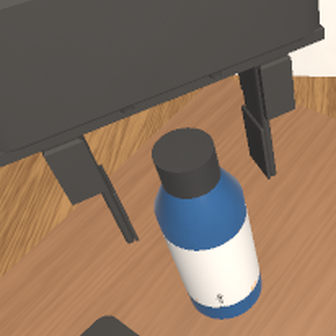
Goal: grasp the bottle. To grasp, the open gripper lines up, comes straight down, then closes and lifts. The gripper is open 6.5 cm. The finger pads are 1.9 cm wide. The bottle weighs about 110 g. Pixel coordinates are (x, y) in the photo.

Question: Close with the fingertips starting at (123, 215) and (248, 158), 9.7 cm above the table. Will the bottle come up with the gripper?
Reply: Yes.
